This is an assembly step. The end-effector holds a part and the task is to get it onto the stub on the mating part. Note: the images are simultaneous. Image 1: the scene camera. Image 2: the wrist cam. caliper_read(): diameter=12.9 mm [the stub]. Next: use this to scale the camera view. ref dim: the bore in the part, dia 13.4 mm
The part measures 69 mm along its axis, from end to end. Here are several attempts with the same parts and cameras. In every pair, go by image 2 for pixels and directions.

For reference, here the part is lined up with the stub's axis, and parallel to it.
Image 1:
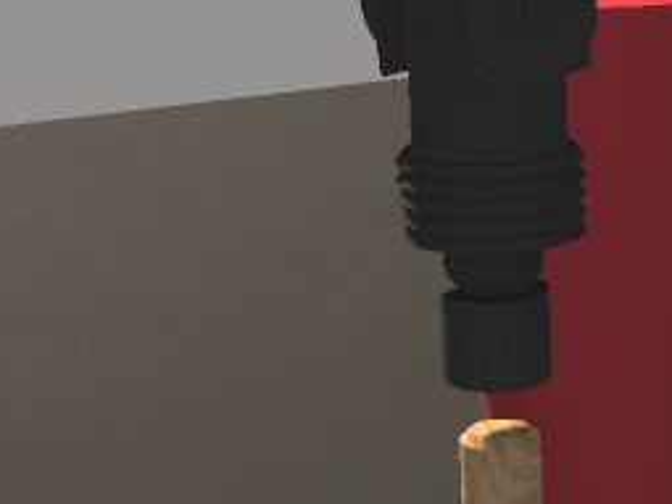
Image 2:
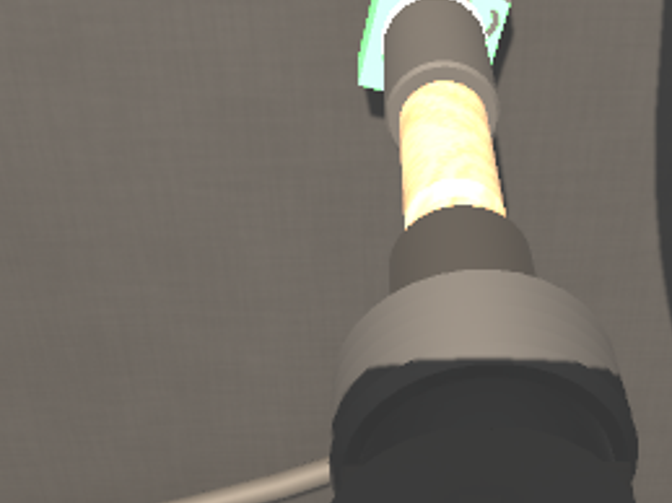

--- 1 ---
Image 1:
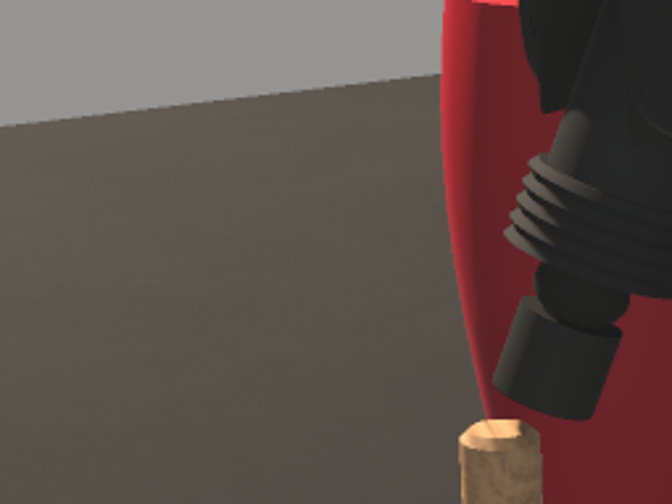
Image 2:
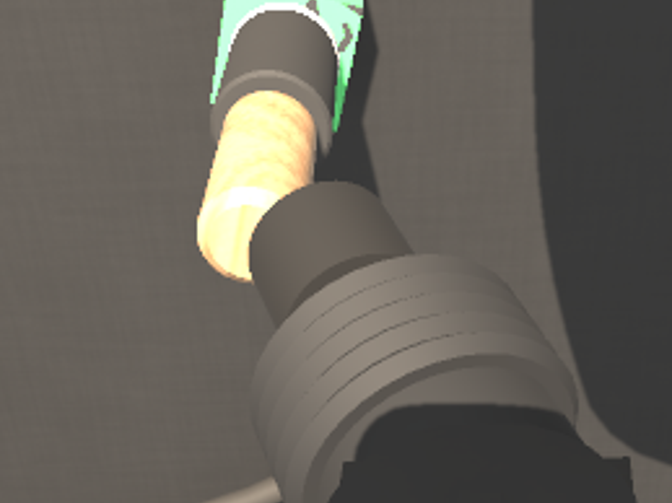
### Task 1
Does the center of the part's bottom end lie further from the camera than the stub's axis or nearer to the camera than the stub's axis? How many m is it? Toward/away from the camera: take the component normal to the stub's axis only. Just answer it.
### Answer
Nearer, 0.0029 m
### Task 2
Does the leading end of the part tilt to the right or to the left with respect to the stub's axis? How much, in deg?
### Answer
Left, 21 degrees
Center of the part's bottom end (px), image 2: (319, 245)
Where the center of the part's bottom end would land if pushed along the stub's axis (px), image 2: (321, 232)
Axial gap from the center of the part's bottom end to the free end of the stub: 0.0032 m

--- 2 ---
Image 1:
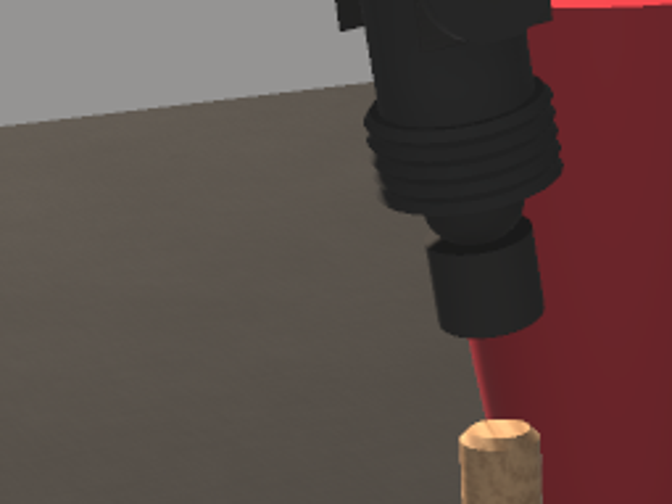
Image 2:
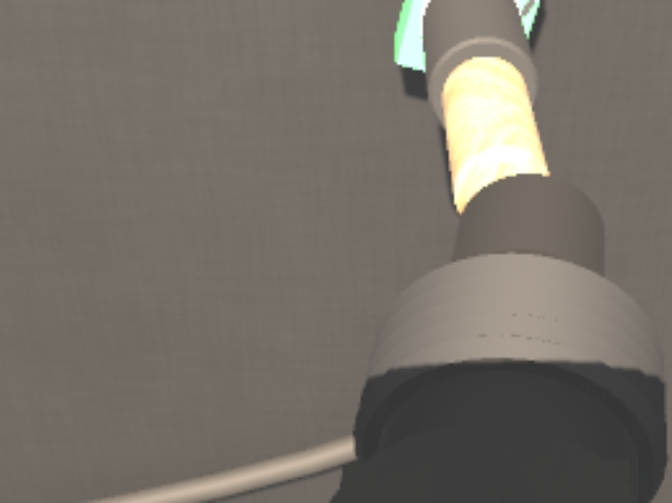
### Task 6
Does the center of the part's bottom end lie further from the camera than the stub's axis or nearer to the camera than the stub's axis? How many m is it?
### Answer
Nearer, 0.0040 m
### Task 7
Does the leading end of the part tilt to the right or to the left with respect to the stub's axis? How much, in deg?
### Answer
Right, 10 degrees
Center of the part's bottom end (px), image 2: (530, 235)
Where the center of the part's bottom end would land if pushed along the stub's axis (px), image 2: (515, 165)
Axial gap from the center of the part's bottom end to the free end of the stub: 0.0174 m

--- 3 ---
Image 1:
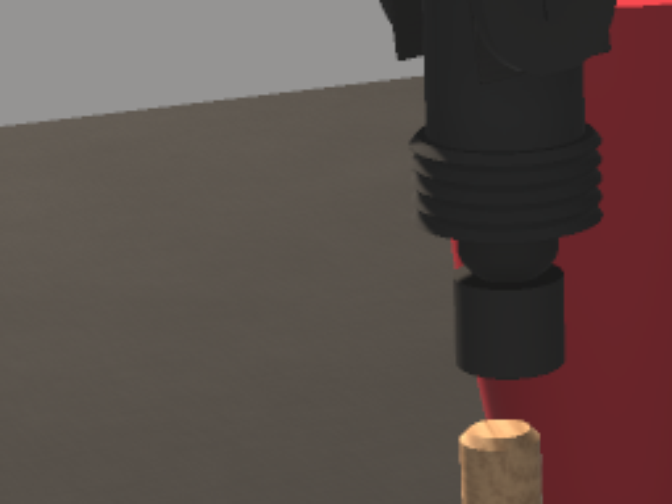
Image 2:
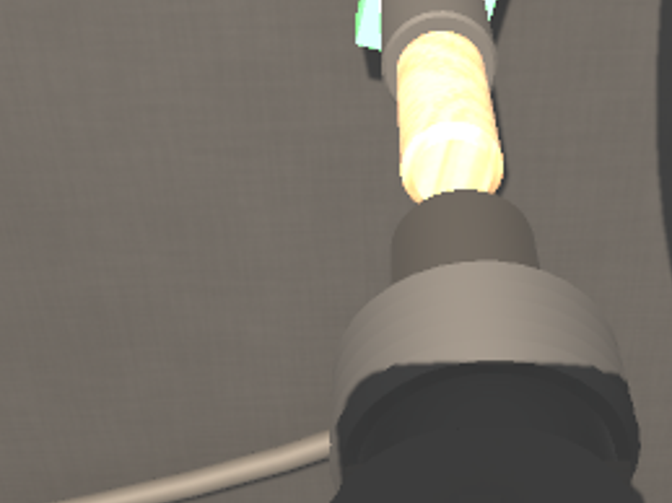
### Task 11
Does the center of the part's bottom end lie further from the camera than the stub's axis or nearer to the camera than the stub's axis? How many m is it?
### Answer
Further, 0.0038 m
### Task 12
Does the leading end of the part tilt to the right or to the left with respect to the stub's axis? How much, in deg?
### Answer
Right, 1 degree
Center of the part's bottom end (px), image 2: (462, 251)
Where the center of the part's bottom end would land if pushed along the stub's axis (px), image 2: (456, 201)
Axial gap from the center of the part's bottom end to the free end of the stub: 0.0119 m

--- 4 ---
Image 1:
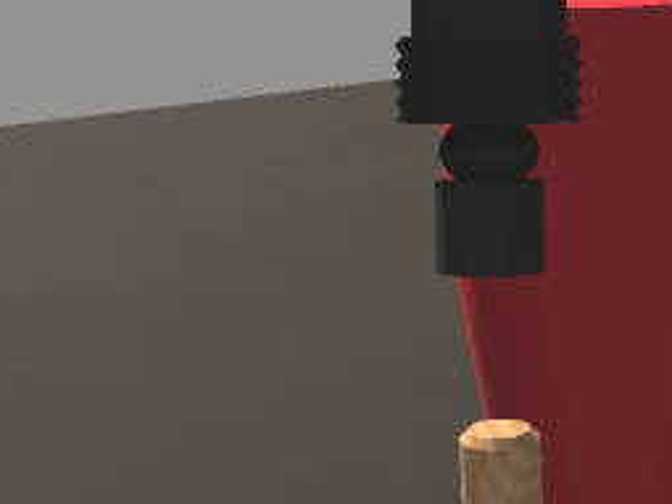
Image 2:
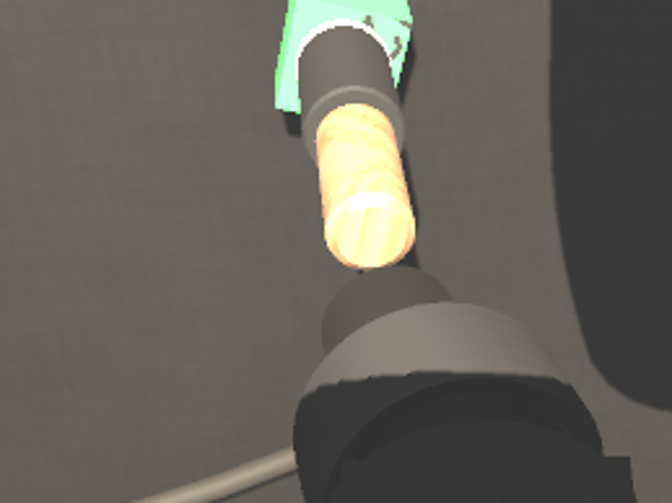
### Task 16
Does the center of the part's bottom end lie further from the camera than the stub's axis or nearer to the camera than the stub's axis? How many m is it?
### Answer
Nearer, 0.0018 m
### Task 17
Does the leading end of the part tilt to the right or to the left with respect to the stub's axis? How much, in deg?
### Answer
Left, 6 degrees
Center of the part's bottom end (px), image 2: (390, 329)
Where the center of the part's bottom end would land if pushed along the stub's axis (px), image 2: (372, 226)
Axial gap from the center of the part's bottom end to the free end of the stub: 0.0253 m
